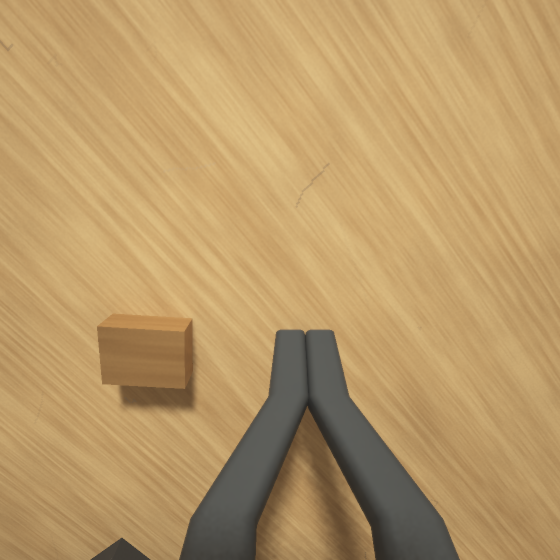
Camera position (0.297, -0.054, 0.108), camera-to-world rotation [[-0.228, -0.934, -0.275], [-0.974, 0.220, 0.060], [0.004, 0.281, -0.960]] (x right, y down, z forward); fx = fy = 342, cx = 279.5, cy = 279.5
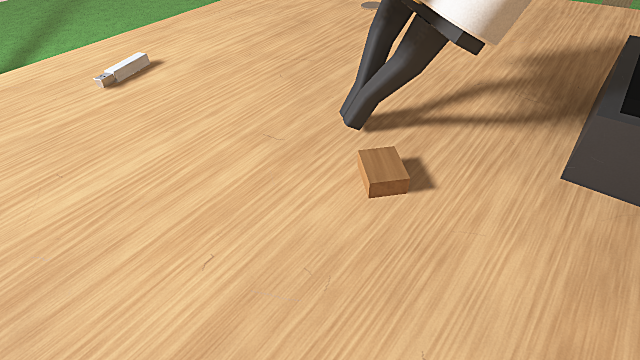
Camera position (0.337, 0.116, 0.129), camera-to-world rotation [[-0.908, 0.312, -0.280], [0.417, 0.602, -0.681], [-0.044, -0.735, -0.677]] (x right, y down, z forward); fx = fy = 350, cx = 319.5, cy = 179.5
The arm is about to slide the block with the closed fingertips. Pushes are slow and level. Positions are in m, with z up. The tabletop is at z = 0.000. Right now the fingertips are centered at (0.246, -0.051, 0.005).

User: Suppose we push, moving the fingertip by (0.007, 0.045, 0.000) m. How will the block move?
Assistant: It slides along with almost no turn.
